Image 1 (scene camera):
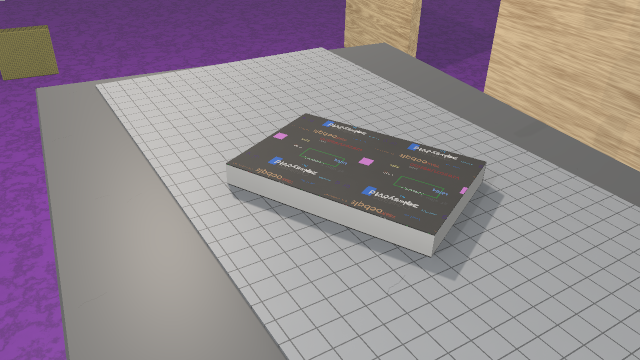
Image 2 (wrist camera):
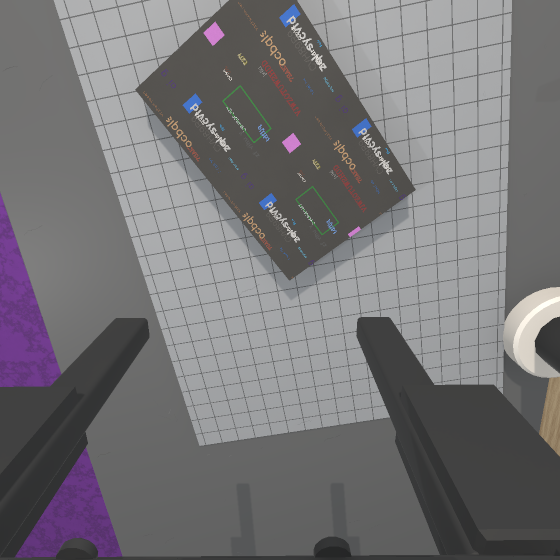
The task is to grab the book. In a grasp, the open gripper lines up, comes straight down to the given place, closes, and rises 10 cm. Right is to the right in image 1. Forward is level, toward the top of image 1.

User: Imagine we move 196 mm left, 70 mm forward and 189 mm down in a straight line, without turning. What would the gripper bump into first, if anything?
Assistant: Nothing
